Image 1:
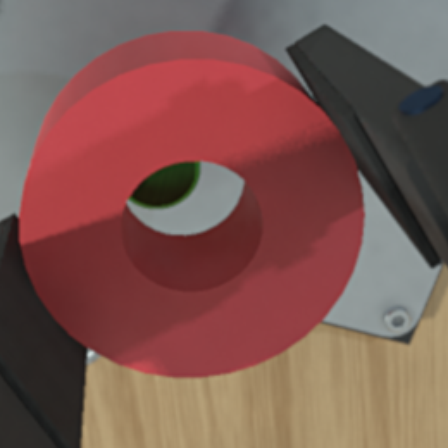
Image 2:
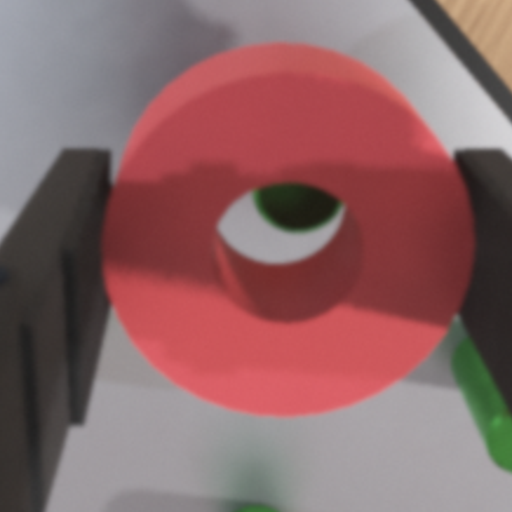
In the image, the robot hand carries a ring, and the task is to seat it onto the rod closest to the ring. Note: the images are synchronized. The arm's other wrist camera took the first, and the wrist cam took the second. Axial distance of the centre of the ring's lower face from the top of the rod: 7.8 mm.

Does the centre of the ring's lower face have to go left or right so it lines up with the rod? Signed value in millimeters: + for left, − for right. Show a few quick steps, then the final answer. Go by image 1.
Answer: Leading end at (182, 178), rod at (157, 170)
Gap along the axis ≈ 7.8 mm
Pushed straight on, it lands at (179, 163)
Its miss has a component of 23.3 px right
Scale that way ≈ 5.47 px/mm
Offset = 23.3 / 5.47 = 4.3 mm
=> 4.3
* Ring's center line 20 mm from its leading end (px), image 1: (190, 223)
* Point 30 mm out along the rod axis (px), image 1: (164, 238)
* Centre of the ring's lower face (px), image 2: (278, 201)
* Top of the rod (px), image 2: (299, 191)
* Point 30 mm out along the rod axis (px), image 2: (318, 262)
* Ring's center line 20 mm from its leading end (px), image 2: (287, 249)
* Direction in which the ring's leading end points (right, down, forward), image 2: [0.00, -0.30, 0.95]
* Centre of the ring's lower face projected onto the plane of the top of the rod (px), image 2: (275, 186)
